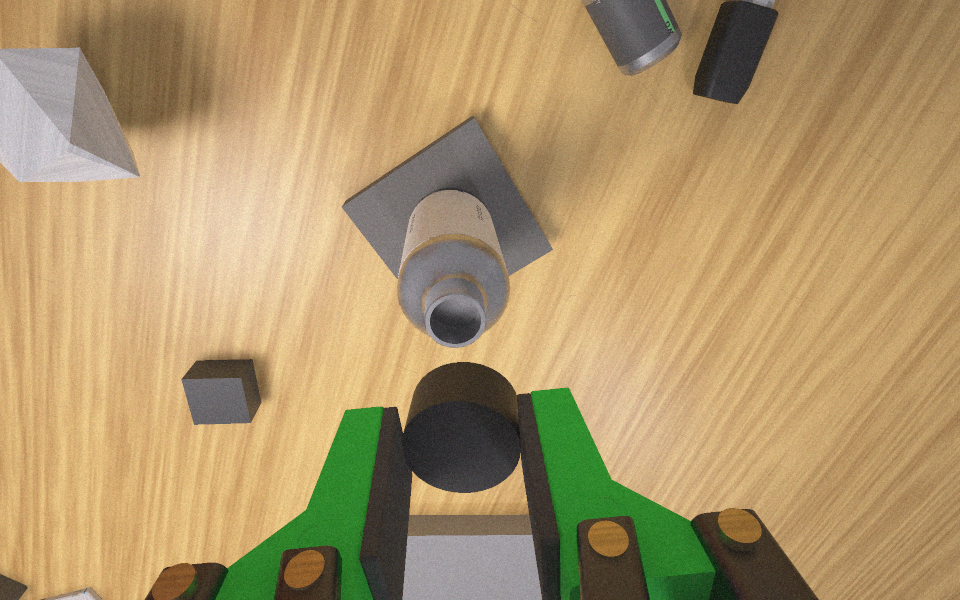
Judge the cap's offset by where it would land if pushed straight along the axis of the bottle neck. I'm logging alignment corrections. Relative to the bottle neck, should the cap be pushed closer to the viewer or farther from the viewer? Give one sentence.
It should be pushed farther from the viewer.
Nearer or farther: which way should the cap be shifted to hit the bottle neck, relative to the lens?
Farther
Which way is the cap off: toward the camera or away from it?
Toward the camera, 1 mm.
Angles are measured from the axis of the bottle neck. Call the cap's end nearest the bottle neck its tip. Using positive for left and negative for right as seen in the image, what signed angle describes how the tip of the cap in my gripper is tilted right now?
-6°
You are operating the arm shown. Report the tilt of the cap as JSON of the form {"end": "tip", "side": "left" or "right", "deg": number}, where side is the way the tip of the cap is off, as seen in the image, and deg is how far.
{"end": "tip", "side": "right", "deg": 6}
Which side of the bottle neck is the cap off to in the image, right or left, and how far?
Right, 1 mm
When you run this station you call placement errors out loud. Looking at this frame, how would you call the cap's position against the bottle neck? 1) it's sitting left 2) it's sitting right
2
